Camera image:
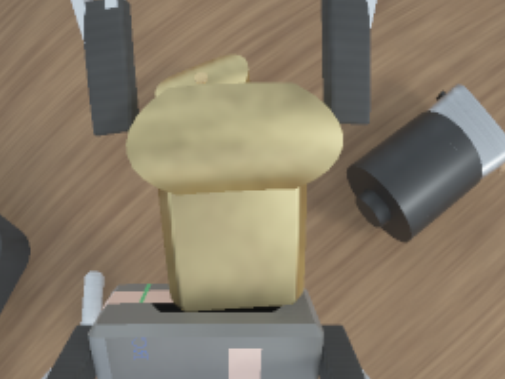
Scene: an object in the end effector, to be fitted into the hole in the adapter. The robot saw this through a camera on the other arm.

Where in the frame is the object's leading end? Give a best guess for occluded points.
[238, 303]
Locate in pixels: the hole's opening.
[217, 306]
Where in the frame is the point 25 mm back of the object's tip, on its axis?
[234, 202]
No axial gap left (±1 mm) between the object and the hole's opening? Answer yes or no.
yes
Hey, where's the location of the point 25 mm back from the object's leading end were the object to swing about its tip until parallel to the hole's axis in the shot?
[239, 200]
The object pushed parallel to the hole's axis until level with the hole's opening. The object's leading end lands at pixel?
[238, 306]
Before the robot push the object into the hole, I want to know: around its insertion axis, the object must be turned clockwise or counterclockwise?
Clockwise
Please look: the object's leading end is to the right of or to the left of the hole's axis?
right
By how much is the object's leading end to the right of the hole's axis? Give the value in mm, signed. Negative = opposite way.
+5.1
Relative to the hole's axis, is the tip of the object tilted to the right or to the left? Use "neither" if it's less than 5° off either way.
neither
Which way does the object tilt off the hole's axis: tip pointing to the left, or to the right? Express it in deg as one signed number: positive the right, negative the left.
+3
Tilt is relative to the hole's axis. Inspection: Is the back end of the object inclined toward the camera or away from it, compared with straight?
The back end is inclined 3° toward the camera.
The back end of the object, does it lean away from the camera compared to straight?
No
